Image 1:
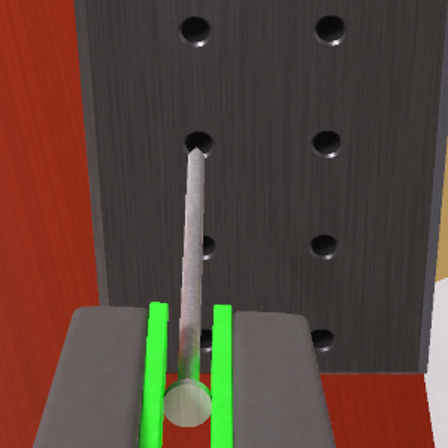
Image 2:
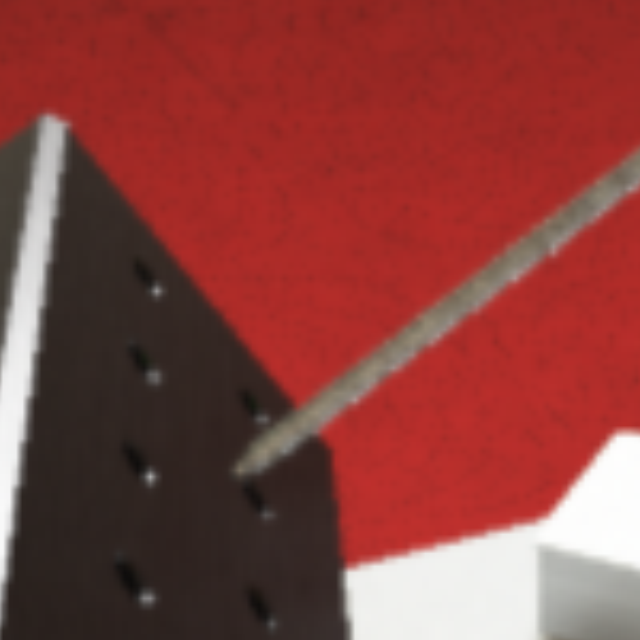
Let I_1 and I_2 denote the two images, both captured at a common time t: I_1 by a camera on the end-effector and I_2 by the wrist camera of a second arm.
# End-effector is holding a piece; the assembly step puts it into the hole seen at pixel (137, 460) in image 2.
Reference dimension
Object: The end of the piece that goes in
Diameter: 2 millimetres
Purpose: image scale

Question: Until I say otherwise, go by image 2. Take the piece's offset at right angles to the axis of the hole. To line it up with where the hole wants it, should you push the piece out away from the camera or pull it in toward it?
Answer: Push out

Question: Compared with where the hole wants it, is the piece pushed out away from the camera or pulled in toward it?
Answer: Pulled in

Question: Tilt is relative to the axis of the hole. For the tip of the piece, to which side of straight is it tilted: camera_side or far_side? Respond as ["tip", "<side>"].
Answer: ["tip", "camera_side"]

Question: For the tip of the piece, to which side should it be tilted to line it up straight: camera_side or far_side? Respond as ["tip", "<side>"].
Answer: ["tip", "far_side"]

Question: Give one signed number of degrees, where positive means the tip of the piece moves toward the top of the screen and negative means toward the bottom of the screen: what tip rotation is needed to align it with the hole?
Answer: 4

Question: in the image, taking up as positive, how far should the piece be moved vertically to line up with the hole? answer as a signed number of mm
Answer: +4.7 mm

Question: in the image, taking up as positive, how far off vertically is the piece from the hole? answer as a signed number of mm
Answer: -4.7 mm
